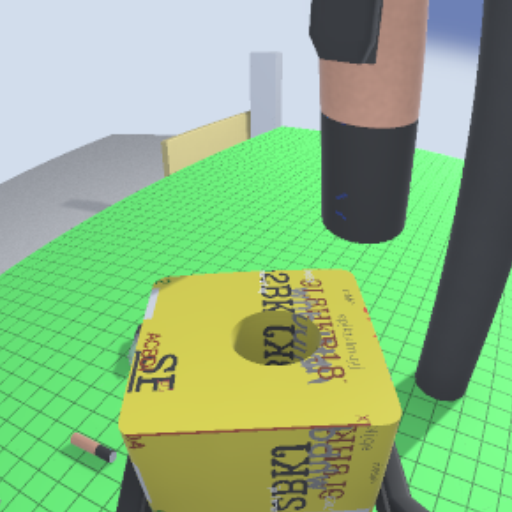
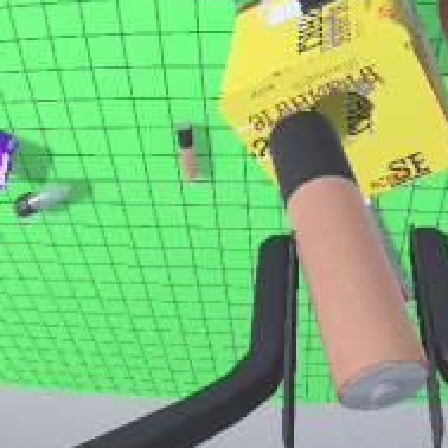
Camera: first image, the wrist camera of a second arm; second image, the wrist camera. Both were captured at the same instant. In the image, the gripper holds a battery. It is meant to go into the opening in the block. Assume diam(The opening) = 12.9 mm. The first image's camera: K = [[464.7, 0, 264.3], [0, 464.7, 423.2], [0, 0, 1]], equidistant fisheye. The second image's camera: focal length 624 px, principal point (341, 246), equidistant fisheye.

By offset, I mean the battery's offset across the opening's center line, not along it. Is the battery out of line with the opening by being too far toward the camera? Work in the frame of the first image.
No
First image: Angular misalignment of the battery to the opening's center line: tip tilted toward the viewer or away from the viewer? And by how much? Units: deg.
12° away
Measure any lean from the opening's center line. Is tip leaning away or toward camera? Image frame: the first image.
away
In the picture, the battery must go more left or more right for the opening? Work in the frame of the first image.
More left
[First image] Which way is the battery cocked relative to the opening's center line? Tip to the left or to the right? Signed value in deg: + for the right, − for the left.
2
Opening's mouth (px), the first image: (275, 335)
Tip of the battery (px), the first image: (363, 221)
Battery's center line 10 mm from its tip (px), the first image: (367, 152)
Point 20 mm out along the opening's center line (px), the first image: (274, 202)
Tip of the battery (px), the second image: (301, 137)
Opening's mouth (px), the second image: (342, 119)
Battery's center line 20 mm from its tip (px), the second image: (332, 229)
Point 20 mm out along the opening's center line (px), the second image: (346, 196)
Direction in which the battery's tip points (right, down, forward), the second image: [-0.24, -0.71, 0.66]
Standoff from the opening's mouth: 17 mm
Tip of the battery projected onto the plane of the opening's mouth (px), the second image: (303, 77)
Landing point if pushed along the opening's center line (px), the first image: (351, 325)
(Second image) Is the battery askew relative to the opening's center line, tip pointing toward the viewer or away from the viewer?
Away
